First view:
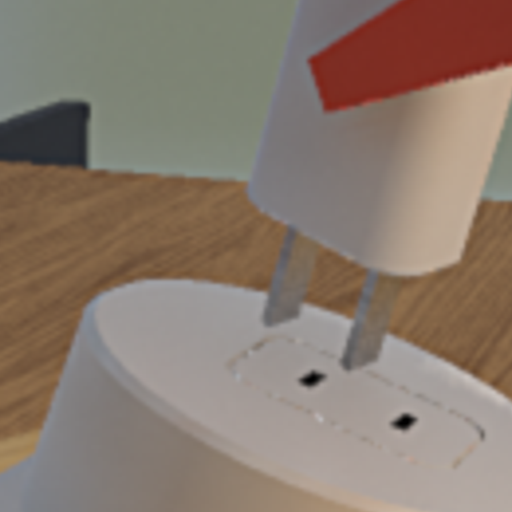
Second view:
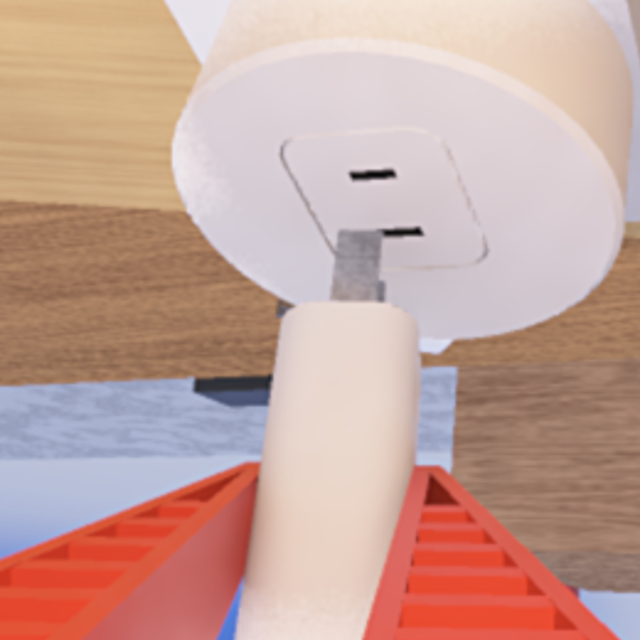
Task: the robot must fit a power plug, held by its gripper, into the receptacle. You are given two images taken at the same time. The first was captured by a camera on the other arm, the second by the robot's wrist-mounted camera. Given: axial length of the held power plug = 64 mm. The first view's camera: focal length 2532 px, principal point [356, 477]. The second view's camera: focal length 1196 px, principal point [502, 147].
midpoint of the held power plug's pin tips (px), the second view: [363, 257]
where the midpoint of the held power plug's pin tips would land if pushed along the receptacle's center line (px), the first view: [311, 361]
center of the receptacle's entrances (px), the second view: [387, 204]
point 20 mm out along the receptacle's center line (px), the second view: [357, 320]
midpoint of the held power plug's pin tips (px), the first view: [318, 343]
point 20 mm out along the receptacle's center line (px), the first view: [416, 253]
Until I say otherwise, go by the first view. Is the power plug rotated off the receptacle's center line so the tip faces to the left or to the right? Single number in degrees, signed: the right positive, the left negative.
4
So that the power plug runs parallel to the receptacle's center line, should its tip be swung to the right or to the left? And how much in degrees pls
left, 4°
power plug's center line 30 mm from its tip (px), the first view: [383, 123]
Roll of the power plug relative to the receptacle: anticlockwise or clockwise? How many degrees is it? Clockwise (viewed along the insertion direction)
clockwise, 16°
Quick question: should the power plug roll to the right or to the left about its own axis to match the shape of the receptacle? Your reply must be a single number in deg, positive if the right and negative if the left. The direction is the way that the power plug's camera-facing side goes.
16
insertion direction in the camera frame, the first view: [-0.35, 0.87, 0.34]
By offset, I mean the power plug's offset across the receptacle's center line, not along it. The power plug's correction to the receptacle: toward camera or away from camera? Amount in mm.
Toward camera, 7.6 mm.
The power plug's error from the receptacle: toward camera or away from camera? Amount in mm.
Away from camera, 7.6 mm.
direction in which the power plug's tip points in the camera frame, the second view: [0.00, -0.75, 0.66]
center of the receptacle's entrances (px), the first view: [358, 400]
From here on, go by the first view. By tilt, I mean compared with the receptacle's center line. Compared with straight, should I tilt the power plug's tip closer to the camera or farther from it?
Closer to the camera.
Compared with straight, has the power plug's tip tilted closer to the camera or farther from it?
Farther from the camera.
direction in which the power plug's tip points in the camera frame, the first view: [-0.27, 0.86, 0.43]
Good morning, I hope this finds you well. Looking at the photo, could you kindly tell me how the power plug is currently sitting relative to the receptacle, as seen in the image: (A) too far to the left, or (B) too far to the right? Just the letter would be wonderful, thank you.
A
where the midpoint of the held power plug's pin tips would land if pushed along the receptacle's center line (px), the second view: [366, 243]
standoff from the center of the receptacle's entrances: 2.5 mm
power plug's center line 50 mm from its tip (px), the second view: [330, 595]
